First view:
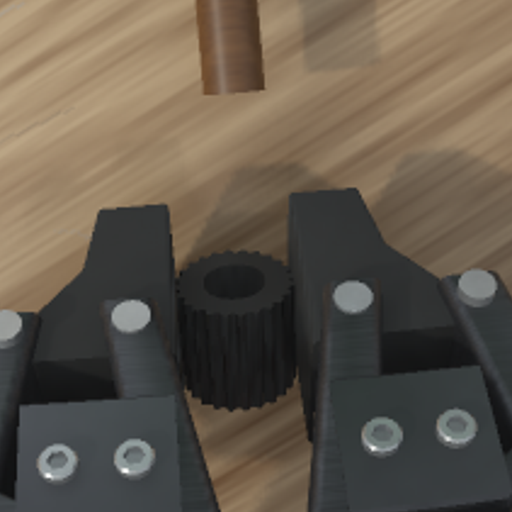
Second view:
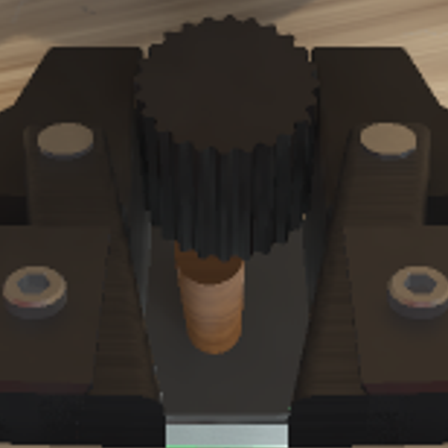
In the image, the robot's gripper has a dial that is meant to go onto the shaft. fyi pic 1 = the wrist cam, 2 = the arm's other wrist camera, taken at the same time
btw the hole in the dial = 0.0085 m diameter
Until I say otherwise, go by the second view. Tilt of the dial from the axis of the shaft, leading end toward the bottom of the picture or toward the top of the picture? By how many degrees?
21° down

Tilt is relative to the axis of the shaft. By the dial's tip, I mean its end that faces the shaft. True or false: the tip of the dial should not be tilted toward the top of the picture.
False

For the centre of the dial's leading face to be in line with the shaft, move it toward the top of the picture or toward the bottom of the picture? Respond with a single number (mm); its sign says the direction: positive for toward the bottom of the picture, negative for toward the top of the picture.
-0.4
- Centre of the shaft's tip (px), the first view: (234, 92)
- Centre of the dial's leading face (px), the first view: (234, 281)
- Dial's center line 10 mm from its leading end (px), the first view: (237, 341)
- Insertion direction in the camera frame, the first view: [-0.09, -0.99, -0.12]
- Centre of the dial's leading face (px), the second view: (227, 192)
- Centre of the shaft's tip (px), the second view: (209, 250)
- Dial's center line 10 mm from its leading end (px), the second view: (227, 125)
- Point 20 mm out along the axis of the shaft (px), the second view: (206, 203)
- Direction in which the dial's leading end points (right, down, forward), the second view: [0.00, 0.73, 0.68]
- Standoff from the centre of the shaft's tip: 25.1 mm
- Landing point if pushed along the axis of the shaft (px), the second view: (227, 253)
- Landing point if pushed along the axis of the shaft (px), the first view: (219, 93)
